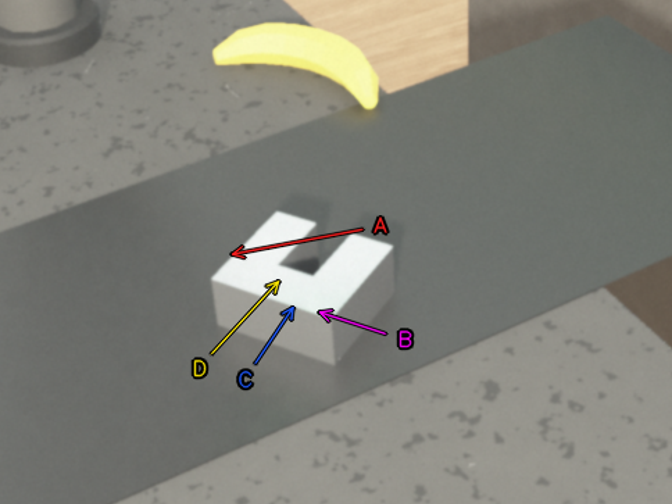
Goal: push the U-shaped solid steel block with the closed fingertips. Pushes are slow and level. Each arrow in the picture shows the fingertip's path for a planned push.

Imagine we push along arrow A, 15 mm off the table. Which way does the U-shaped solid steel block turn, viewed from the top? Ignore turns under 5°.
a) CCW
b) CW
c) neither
a

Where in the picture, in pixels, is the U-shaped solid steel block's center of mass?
(302, 289)

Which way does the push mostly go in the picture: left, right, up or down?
left
